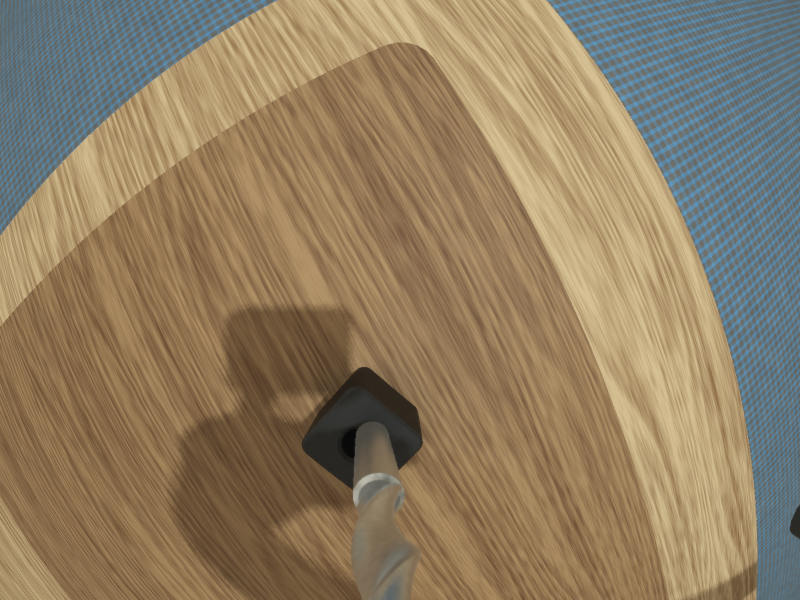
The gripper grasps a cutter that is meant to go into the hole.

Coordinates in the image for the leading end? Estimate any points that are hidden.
[372, 436]
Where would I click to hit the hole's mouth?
[358, 446]
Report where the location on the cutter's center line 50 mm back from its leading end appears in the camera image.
[378, 492]
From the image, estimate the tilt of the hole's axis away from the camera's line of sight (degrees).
24.6°
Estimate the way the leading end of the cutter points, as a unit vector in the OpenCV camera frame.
[-0.09, 0.08, 0.99]
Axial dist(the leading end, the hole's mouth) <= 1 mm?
yes
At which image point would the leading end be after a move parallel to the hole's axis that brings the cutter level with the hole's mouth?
[372, 435]
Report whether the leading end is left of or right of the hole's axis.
right
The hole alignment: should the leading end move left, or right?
left
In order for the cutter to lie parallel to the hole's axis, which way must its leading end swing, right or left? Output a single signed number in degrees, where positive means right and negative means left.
3.4
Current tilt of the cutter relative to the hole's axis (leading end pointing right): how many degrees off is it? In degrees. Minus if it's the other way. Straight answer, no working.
-3.4
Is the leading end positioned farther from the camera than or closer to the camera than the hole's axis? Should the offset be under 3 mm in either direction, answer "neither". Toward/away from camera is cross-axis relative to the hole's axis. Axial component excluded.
closer
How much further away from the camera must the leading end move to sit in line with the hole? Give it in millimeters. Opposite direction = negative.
5
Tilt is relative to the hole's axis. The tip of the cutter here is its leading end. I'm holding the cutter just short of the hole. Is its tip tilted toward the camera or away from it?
Away from the camera.
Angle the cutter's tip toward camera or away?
toward
